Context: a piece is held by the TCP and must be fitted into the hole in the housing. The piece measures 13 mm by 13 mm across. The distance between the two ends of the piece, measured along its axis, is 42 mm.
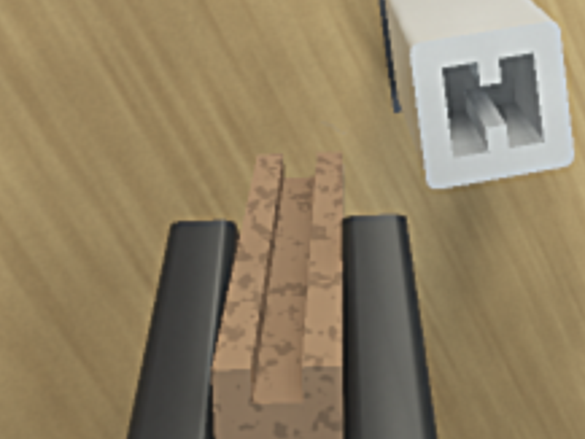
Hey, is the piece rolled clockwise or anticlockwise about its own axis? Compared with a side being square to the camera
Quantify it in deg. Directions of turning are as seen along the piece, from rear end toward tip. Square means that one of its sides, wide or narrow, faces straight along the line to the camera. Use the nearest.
anticlockwise, 7.0°

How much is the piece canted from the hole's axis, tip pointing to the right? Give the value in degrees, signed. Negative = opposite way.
+4.9

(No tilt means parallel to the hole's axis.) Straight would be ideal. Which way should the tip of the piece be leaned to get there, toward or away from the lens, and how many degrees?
Away from the lens, 1.7°

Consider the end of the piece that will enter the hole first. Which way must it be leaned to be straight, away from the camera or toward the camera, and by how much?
Away from the camera, 1.7°

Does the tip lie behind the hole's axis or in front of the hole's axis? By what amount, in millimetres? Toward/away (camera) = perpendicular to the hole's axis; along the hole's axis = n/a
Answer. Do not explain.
behind, 3 mm

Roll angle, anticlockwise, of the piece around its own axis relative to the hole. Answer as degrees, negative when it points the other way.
-6.1
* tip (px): (301, 192)
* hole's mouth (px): (493, 105)
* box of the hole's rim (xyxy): [442, 54, 543, 155]
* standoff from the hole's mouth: 1 mm
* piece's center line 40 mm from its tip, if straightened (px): (308, 391)
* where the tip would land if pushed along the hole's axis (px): (301, 189)
